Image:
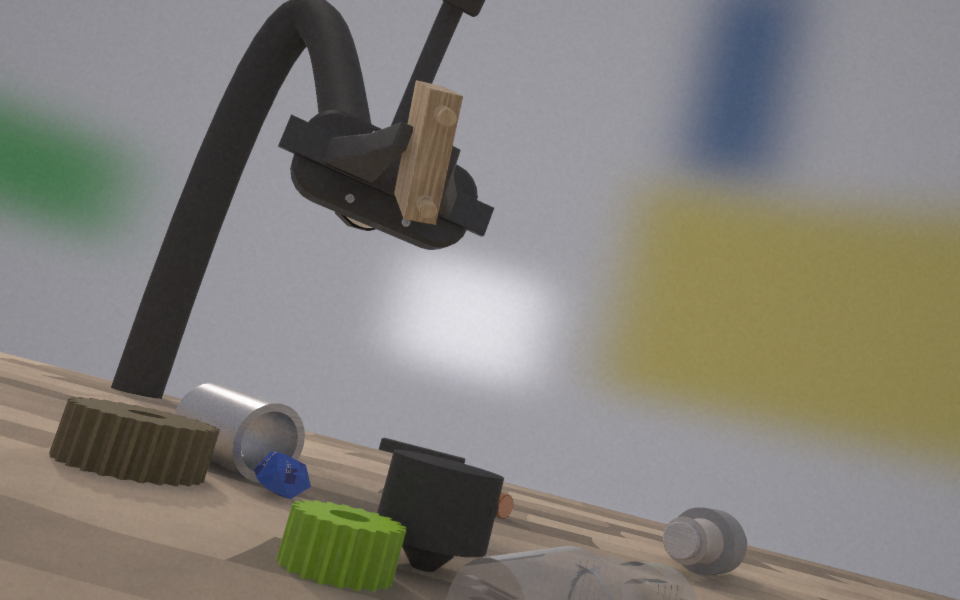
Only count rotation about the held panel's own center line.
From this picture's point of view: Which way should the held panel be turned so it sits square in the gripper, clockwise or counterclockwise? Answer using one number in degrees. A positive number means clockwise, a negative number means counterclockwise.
13
